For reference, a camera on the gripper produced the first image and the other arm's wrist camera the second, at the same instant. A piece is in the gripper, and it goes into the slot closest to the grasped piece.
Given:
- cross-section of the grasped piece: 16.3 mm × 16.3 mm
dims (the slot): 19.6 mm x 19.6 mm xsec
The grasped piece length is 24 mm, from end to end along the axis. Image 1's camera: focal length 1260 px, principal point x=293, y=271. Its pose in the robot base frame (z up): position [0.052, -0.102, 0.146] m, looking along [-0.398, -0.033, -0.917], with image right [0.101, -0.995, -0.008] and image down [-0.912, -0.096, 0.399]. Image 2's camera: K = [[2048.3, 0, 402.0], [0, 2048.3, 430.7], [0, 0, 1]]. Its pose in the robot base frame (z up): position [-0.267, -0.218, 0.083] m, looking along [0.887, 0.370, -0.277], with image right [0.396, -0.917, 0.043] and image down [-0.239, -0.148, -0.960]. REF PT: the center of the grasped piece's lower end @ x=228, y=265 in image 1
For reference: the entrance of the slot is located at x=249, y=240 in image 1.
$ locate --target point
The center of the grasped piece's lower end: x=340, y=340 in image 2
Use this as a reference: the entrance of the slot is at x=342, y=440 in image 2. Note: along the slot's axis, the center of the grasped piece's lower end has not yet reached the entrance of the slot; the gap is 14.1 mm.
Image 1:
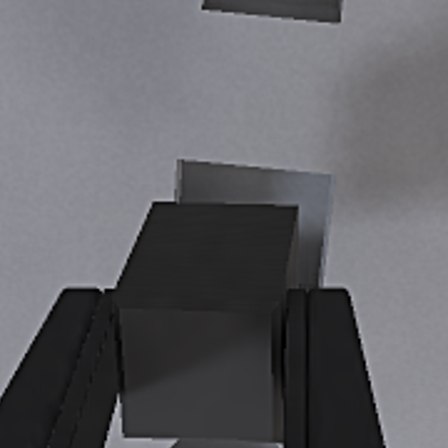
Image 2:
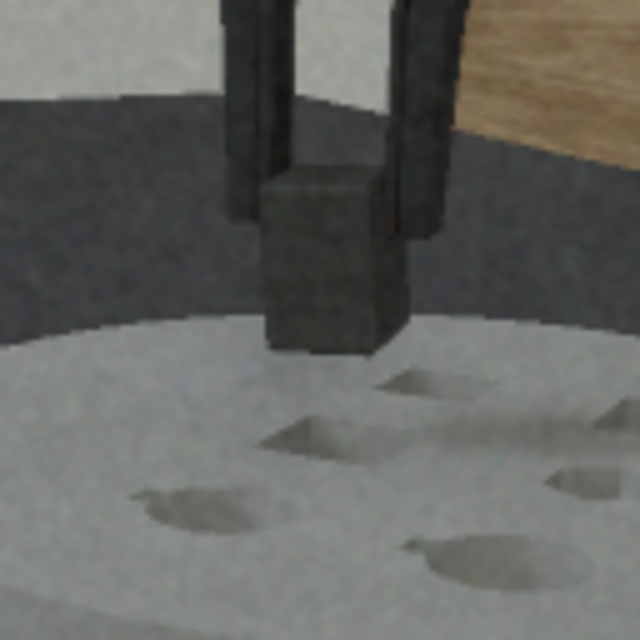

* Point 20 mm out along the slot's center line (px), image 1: x=242, y=308
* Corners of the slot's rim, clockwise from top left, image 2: x=250, y=446, x=310, y=414, x=431, y=434, x=376, y=468
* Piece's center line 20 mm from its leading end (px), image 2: x=332, y=203
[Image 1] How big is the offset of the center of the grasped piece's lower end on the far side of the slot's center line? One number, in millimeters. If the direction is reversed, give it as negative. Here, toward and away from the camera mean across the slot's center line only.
-2.4
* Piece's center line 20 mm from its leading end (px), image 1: x=203, y=354
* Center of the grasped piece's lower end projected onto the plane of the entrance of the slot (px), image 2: x=336, y=434
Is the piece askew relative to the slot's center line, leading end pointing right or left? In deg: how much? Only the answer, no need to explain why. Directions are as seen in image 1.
Right, 4°
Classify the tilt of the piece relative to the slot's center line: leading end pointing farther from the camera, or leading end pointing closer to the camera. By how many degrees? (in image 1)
Closer, 4°
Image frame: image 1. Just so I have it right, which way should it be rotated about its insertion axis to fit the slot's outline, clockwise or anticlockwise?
Clockwise
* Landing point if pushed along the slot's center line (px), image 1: x=235, y=220
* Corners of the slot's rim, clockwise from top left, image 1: x=176, y=159, x=336, y=175, x=318, y=318, x=166, y=303
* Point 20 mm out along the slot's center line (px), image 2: x=347, y=304
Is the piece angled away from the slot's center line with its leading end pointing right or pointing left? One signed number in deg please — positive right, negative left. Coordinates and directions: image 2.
5
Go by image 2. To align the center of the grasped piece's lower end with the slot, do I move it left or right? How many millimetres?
Right, 0.9 mm
